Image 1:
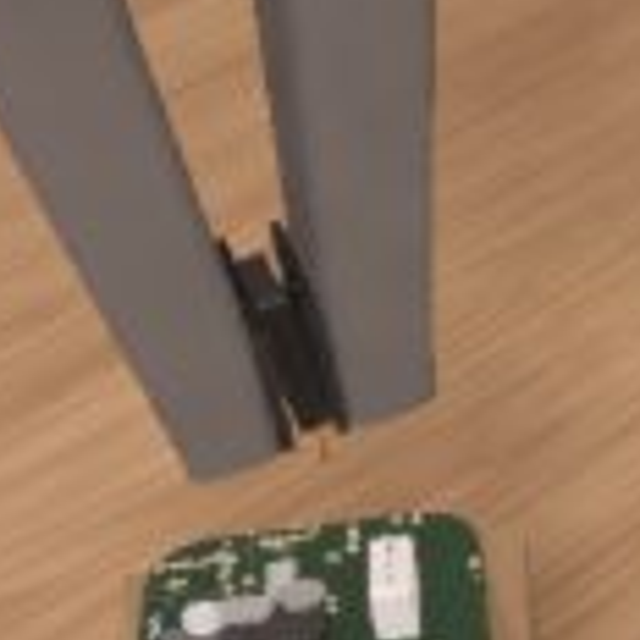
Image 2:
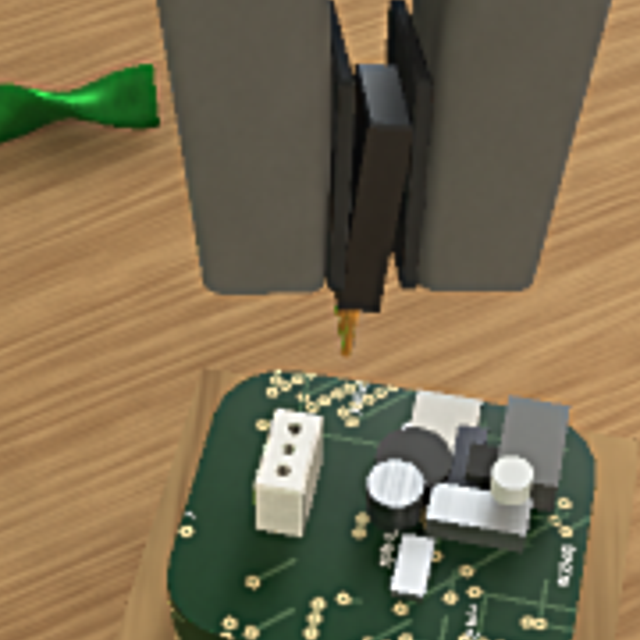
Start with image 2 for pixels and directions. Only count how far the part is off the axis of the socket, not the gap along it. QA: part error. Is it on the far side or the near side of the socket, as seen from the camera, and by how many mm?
Near side, 1.1 mm
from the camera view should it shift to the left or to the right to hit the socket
to the left
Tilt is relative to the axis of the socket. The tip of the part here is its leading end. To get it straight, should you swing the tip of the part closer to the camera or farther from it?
farther
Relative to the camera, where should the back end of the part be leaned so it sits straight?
Toward the camera
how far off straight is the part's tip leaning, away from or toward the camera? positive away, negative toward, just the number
-6°
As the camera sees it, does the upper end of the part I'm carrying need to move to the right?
No
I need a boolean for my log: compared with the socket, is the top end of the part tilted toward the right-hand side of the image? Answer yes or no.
yes
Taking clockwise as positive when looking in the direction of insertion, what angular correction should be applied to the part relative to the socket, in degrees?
17°
